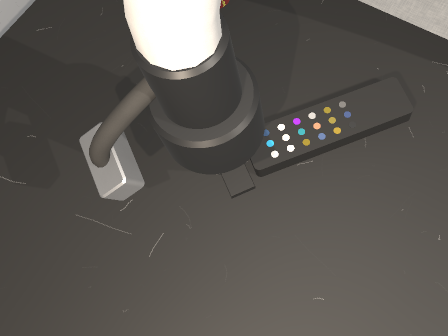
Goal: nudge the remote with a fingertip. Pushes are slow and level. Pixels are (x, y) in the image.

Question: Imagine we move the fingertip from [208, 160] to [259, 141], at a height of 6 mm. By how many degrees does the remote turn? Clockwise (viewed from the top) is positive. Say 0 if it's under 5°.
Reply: 0
